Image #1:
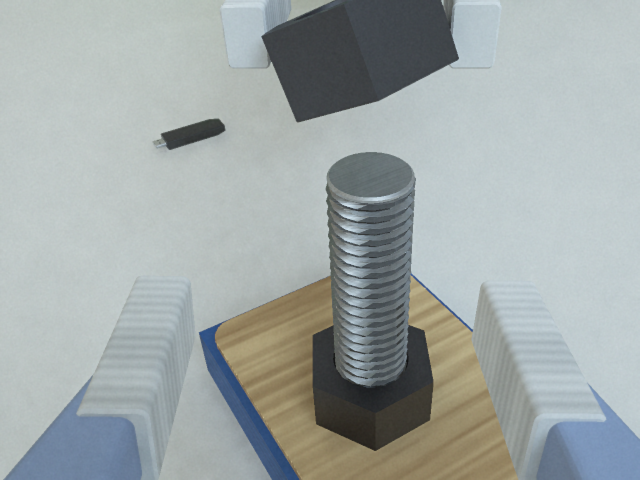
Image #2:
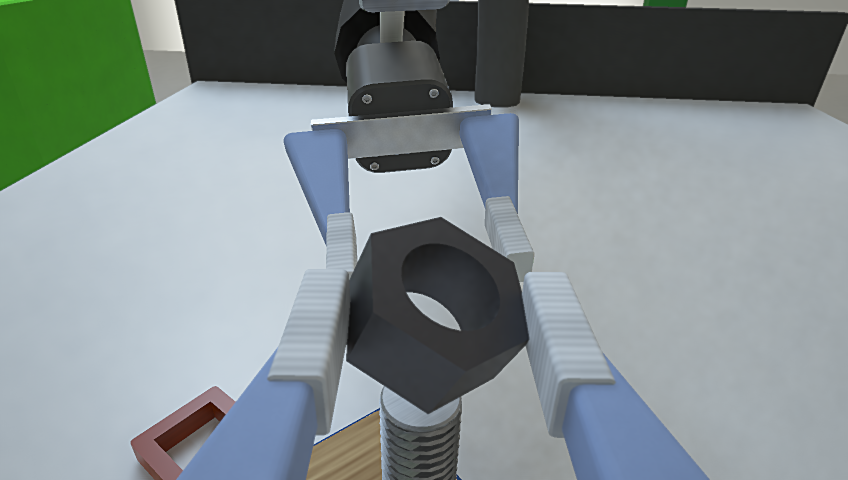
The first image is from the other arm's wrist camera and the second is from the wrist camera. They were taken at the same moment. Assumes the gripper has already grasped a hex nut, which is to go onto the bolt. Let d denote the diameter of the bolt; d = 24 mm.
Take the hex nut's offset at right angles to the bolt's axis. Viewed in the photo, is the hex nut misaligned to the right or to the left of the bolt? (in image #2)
Left
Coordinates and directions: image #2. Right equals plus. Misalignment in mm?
-1 mm
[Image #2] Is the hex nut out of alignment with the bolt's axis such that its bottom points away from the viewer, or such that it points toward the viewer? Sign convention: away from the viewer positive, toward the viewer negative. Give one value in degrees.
14
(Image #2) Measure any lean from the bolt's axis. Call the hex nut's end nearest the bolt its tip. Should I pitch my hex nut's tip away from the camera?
No.
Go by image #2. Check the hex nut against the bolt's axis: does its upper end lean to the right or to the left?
Right
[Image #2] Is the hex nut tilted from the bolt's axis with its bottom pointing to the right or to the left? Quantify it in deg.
21 deg left
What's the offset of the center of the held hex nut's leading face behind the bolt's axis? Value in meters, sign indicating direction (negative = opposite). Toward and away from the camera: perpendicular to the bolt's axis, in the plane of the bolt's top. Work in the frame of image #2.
-0.001
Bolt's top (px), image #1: [370, 173]
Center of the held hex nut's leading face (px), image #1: [374, 84]
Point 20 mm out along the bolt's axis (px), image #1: [370, 103]
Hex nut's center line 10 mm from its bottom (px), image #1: [359, 43]
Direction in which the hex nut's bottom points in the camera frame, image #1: [0.37, 0.86, 0.35]
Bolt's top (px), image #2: [421, 395]
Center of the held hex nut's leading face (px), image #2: [419, 331]
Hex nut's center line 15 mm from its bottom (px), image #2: [442, 297]
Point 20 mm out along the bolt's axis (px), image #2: [422, 341]
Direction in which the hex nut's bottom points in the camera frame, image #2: [-0.37, 0.65, 0.66]
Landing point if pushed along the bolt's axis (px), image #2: [418, 398]
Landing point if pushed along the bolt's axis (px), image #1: [373, 170]
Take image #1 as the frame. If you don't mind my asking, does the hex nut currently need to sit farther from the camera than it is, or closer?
closer
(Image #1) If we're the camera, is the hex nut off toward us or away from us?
away from us
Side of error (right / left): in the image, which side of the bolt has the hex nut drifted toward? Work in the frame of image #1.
Right
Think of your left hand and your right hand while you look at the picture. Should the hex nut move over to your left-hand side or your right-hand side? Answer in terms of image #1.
It should move over to the left-hand side.
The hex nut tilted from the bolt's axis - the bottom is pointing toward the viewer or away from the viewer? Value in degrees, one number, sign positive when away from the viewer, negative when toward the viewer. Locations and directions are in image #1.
-15
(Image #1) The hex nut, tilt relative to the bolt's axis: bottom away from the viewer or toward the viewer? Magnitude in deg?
15 deg toward
